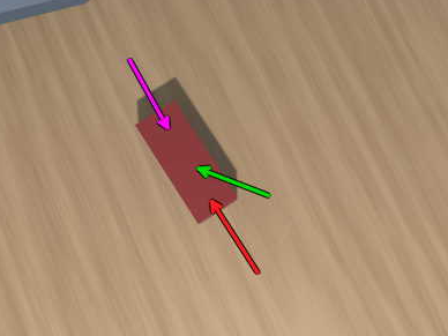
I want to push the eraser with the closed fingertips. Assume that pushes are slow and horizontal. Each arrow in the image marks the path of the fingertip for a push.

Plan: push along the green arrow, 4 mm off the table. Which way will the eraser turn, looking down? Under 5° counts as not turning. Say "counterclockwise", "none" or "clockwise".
clockwise
